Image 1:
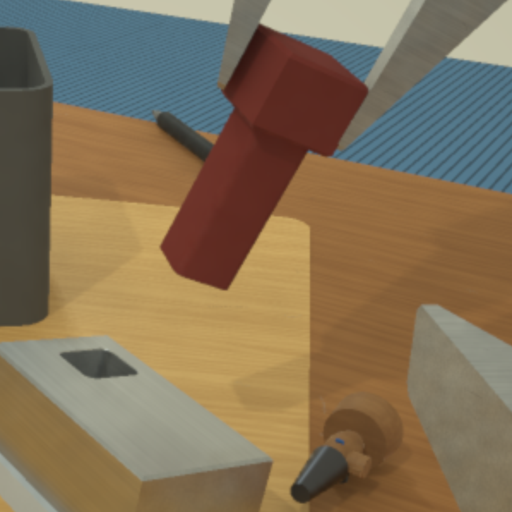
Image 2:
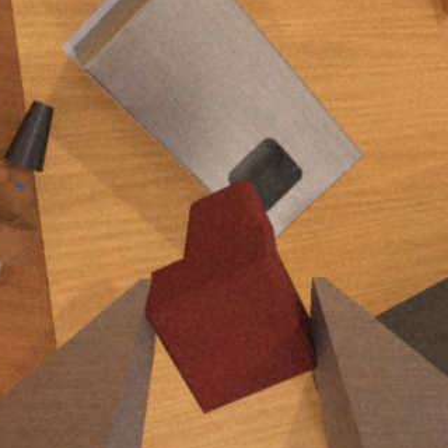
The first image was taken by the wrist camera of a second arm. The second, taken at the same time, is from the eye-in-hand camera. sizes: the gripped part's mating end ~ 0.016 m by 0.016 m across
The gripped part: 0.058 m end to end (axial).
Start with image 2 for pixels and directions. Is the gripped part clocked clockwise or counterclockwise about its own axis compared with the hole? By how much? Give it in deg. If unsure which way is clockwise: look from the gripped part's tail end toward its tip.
Clockwise, 16°
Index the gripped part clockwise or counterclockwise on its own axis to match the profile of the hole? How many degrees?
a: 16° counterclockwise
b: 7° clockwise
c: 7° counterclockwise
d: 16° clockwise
a
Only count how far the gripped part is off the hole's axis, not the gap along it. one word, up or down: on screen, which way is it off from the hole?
up
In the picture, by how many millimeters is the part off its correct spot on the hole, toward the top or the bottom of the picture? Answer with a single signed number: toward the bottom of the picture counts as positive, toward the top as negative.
-2 mm
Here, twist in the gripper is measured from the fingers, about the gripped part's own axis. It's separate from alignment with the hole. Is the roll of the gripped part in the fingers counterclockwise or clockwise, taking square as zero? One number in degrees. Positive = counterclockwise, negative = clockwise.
25
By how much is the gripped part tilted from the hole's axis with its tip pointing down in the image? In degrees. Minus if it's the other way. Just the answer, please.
3
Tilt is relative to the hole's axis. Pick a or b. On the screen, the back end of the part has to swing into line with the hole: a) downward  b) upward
a
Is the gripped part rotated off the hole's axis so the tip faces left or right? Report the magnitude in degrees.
Right, 15°
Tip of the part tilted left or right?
Right
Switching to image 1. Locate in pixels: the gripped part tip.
(193,267)
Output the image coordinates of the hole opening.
(98,362)
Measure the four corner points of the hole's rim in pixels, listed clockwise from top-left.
(56,351), (107,348), (141,374), (89,378)
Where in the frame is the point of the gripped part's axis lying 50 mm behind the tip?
(295,85)
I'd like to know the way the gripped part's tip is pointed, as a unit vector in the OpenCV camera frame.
[-0.42, 0.80, 0.43]
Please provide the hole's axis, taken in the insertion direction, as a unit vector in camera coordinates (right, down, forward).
[-0.18, 0.91, 0.37]
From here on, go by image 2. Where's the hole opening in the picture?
(266,176)
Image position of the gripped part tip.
(232,220)
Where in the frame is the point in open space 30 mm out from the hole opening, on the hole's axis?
(304,218)
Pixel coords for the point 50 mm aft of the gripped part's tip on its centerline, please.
(233,320)
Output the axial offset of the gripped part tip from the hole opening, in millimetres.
31 mm
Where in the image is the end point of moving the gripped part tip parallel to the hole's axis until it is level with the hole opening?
(200,175)
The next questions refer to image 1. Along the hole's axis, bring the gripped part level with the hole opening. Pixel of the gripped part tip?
(167,382)
